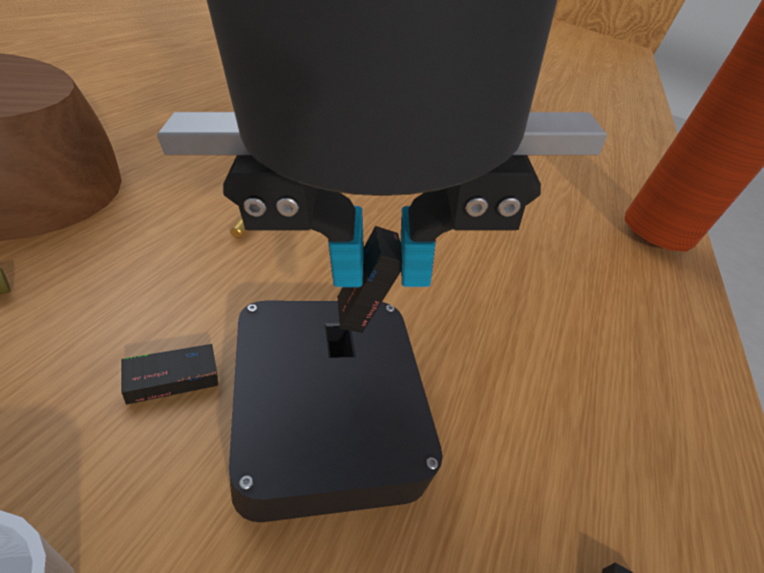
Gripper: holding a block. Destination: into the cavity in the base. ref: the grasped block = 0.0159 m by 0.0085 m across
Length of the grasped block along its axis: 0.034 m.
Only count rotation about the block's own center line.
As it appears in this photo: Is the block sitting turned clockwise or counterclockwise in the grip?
Counterclockwise

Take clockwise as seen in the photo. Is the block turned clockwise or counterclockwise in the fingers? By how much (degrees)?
Counterclockwise, 8.4°

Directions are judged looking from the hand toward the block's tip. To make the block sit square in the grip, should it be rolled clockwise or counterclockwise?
Clockwise

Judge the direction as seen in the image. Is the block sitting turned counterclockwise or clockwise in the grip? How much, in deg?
Counterclockwise, 8.4°
